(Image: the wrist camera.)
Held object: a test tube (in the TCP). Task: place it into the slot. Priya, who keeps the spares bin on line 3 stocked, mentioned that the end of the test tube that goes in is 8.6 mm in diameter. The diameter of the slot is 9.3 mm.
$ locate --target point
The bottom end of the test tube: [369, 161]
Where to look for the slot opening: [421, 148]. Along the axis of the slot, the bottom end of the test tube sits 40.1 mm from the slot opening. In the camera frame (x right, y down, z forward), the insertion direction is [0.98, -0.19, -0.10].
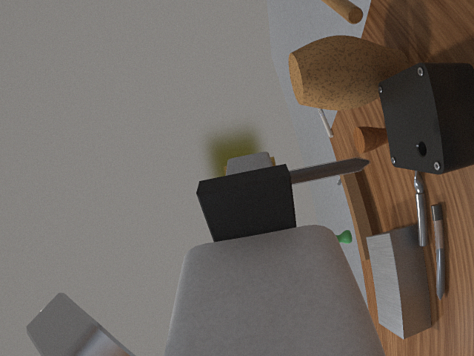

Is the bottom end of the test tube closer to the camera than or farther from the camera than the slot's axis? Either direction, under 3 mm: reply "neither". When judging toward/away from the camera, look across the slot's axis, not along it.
neither
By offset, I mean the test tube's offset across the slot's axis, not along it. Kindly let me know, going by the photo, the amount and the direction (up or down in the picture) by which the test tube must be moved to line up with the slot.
Up, 1.2 mm
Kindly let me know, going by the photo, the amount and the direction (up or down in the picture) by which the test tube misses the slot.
Down, 1.2 mm
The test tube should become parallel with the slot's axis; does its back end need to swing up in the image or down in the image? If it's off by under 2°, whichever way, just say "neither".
neither
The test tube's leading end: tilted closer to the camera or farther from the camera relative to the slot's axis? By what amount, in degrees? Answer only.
0.0°
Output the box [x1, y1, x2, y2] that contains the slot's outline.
[417, 141, 425, 156]
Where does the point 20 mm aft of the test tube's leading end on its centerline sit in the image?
[339, 167]
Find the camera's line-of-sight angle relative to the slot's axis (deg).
52.9
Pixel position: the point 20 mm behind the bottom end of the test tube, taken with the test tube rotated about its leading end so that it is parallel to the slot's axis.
[339, 167]
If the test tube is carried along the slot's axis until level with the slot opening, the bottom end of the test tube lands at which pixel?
[421, 150]
